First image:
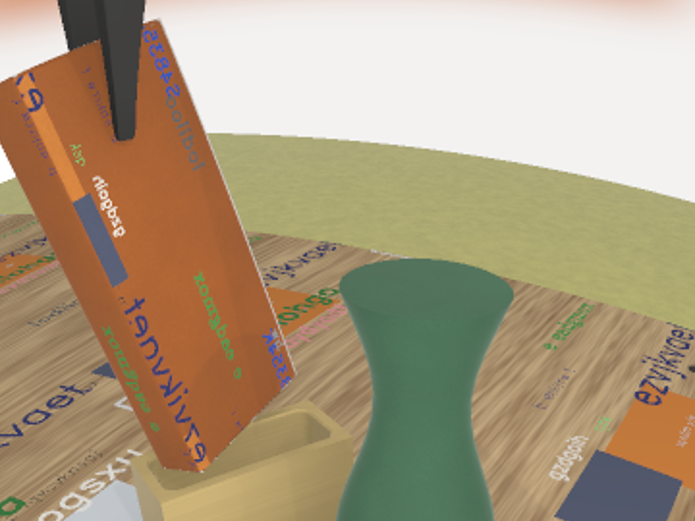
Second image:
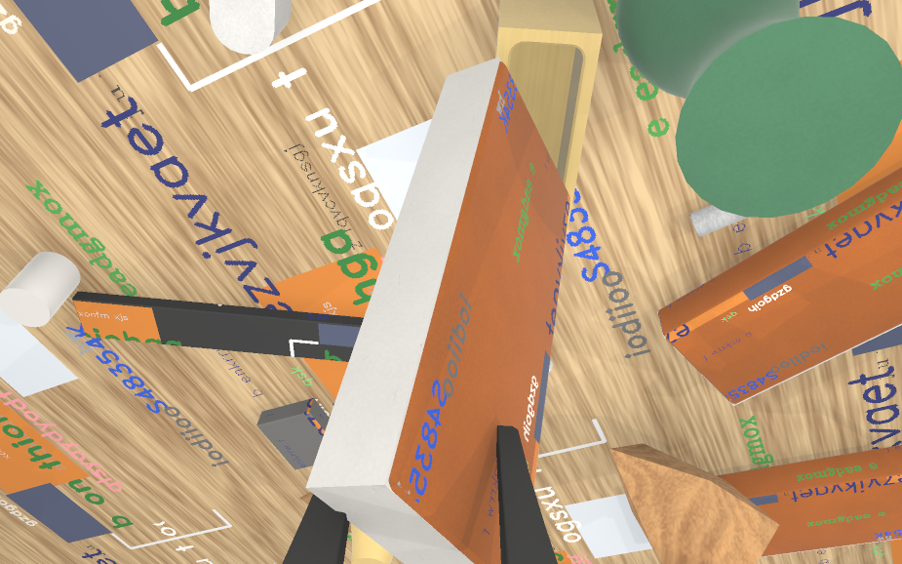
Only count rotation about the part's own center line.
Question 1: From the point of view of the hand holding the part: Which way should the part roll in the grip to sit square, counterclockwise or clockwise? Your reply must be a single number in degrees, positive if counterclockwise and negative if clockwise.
-31
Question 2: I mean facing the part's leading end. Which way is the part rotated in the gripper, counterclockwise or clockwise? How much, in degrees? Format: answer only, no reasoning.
31° clockwise
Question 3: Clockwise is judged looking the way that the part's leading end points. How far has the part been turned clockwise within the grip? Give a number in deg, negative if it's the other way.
-31
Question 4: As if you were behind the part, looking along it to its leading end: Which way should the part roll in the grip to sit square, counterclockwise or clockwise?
clockwise
